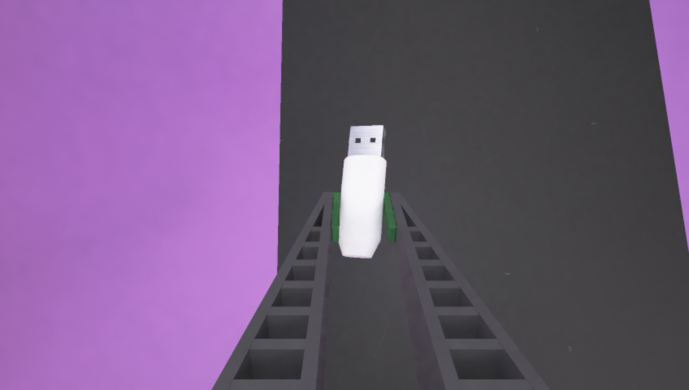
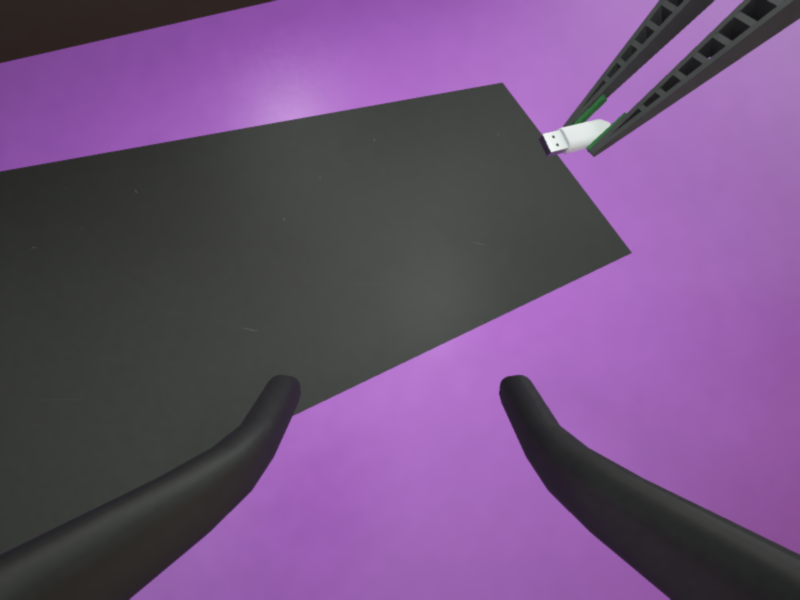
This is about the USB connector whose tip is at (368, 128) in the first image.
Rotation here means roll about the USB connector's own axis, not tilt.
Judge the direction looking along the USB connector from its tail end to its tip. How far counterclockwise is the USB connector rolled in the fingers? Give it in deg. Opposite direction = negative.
15
